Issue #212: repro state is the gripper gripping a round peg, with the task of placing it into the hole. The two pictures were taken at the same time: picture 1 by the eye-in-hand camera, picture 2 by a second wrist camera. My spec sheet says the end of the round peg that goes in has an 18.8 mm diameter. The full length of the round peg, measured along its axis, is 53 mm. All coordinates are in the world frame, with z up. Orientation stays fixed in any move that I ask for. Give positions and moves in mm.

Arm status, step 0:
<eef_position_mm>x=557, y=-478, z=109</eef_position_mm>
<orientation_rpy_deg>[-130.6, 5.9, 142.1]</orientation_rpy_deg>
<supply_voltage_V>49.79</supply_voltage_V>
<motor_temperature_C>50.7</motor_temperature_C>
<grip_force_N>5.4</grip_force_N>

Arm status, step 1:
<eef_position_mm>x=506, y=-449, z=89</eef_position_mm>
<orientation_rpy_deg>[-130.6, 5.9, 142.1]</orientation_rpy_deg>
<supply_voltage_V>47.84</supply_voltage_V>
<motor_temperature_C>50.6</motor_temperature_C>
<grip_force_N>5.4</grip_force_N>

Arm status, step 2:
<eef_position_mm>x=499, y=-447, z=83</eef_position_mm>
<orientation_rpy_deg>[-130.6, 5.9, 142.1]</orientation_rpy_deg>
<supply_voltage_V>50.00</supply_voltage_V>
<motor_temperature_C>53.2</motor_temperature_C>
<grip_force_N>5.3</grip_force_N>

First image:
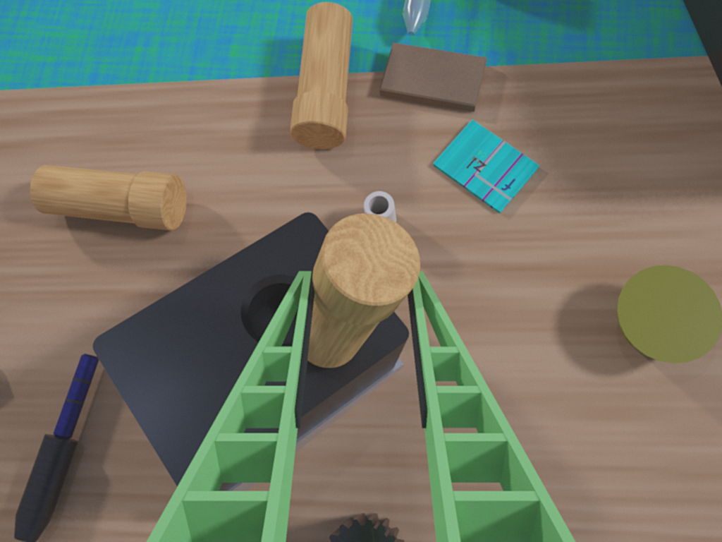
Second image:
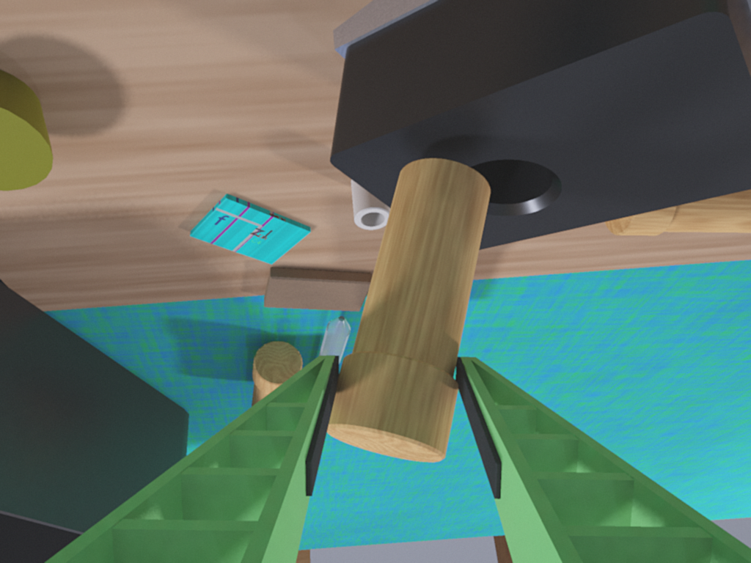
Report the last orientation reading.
[-130.6, 5.9, 142.1]
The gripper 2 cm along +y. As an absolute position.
x=499, y=-427, z=83
